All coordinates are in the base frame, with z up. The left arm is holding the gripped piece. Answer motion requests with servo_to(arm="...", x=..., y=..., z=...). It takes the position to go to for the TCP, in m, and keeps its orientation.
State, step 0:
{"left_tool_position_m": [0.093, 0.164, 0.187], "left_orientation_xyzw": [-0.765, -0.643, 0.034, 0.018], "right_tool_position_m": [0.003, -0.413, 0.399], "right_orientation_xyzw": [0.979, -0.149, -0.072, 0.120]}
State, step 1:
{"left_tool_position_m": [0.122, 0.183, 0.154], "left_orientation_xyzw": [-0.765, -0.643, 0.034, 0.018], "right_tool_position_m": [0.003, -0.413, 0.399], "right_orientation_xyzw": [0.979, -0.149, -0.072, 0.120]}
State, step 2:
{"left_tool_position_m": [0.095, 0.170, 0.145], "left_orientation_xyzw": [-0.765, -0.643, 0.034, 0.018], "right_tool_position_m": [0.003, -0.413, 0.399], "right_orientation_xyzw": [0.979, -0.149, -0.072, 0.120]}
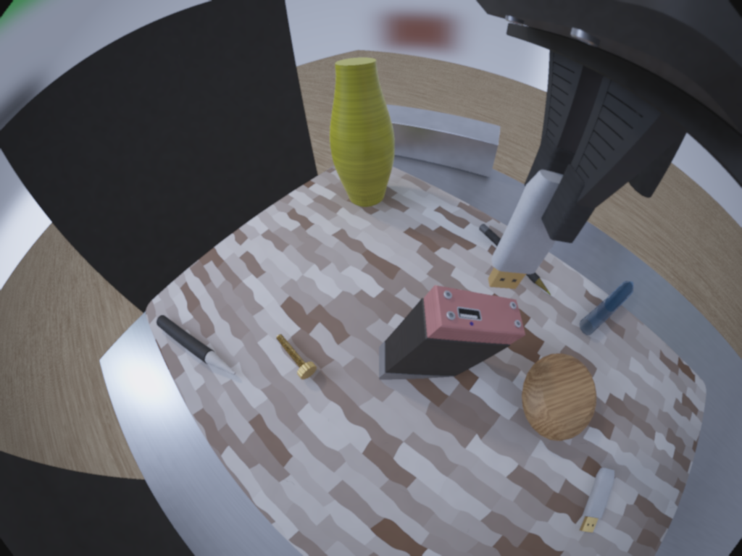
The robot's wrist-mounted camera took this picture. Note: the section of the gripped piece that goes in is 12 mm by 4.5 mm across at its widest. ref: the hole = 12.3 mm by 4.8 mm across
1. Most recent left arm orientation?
[-0.765, -0.643, 0.034, 0.018]
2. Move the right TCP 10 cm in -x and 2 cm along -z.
servo_to(arm="right", x=-0.097, y=-0.413, z=0.379)
